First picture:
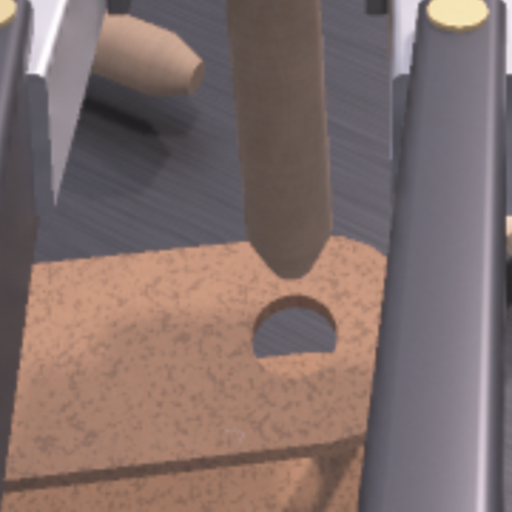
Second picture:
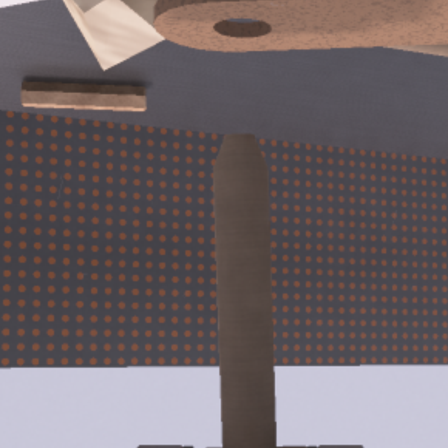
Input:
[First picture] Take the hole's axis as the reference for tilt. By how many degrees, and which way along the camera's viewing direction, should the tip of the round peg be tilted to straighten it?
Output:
6.6° away from the camera
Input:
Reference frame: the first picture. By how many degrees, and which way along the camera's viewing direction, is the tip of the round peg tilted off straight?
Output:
6.6° toward the camera
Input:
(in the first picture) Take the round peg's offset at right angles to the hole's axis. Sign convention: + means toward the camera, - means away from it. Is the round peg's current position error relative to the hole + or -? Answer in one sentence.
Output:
The error is +.
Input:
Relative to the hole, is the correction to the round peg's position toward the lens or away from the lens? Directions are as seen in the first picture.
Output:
Away from the lens
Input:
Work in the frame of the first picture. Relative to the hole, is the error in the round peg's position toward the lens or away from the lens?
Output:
Toward the lens
